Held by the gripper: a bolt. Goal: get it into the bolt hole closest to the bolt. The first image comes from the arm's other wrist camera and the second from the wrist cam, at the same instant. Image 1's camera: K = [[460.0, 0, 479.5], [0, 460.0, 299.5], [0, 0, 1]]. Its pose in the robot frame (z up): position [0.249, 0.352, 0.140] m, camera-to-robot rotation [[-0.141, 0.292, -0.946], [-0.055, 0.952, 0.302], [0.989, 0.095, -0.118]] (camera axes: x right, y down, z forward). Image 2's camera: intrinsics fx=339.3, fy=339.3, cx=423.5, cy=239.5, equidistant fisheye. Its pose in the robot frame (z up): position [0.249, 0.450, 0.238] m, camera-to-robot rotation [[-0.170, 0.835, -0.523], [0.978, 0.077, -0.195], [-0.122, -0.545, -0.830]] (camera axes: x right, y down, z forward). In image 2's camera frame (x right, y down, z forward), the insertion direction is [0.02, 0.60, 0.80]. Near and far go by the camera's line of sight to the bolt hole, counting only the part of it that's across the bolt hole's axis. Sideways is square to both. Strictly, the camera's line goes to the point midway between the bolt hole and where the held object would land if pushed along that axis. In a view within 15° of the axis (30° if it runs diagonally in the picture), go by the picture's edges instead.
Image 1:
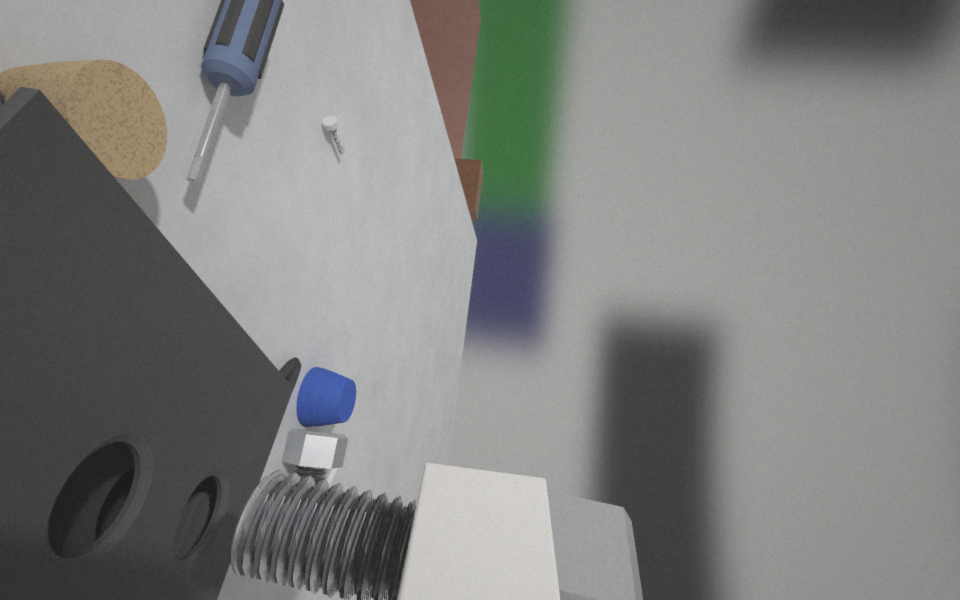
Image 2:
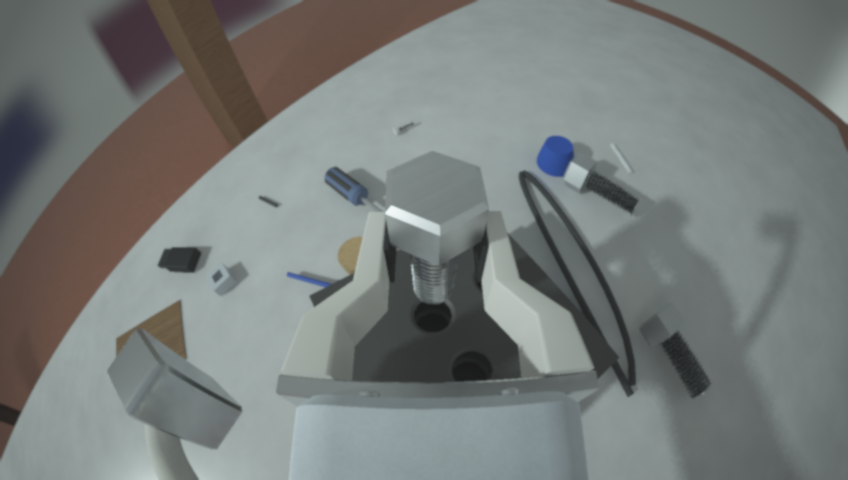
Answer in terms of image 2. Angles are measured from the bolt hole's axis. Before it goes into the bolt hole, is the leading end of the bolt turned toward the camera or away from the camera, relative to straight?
away
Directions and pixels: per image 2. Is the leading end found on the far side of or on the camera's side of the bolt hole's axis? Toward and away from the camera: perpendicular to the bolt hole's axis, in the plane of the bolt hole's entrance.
far side
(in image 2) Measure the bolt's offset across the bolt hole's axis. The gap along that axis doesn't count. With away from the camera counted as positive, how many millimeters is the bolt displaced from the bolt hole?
1 mm
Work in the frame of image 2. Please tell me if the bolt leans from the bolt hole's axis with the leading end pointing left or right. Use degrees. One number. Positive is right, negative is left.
0
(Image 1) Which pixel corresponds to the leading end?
[258, 519]
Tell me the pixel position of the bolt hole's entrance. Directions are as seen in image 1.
[106, 498]
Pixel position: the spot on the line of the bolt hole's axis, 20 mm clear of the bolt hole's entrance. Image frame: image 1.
[205, 514]
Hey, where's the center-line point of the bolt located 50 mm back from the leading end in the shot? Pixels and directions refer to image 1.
[503, 575]
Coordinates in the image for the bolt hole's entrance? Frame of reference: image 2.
[432, 314]
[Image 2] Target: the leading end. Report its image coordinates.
[433, 286]
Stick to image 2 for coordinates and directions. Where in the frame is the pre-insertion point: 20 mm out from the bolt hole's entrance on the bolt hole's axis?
[433, 297]
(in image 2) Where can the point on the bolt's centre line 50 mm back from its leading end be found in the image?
[434, 225]
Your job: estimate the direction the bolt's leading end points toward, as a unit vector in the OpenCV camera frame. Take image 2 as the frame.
[0.01, 0.55, 0.83]
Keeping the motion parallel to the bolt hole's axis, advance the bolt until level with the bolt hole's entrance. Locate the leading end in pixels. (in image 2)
[433, 312]
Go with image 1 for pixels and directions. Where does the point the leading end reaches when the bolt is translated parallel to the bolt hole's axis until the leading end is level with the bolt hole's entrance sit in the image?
[110, 495]
